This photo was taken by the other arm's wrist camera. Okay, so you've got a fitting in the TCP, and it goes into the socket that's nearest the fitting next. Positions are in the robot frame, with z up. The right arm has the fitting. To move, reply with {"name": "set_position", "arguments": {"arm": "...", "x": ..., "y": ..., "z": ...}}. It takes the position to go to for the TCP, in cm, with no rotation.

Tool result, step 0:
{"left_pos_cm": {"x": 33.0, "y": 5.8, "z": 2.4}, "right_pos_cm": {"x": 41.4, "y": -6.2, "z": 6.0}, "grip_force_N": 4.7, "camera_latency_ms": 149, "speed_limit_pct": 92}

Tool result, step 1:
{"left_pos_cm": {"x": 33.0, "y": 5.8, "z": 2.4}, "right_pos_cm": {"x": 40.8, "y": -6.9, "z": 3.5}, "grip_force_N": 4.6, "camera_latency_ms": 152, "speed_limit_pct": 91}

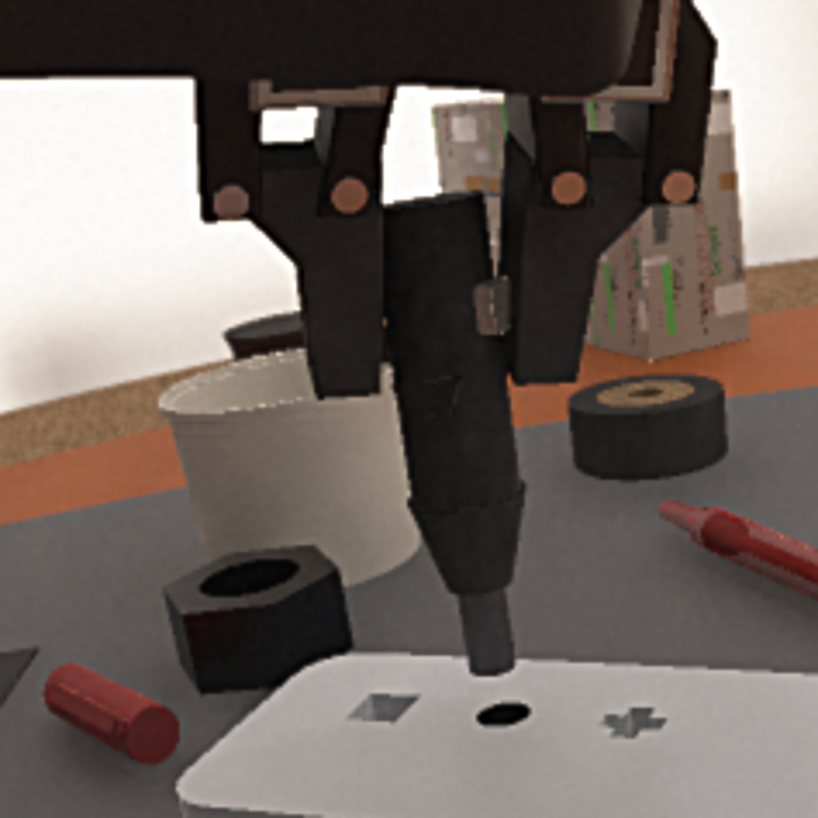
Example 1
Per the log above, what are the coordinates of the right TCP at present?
{"x": 40.8, "y": -6.9, "z": 3.5}
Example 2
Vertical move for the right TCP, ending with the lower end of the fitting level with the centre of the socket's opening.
{"name": "set_position", "arguments": {"arm": "right", "x": 40.8, "y": -6.9, "z": 2.9}}
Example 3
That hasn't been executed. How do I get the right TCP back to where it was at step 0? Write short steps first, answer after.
Now at {"x": 40.8, "y": -6.9, "z": 3.5}
Move by {"x": 0.6, "y": 0.7, "z": 2.5}
x: 40.8 + 0.6 = 41.4
y: -6.9 + 0.7 = -6.2
z: 3.5 + 2.5 = 6.0
So: {"name": "set_position", "arguments": {"arm": "right", "x": 41.4, "y": -6.2, "z": 6.0}}
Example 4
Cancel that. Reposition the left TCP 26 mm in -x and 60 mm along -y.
{"name": "set_position", "arguments": {"arm": "left", "x": 30.4, "y": -0.2, "z": 2.4}}
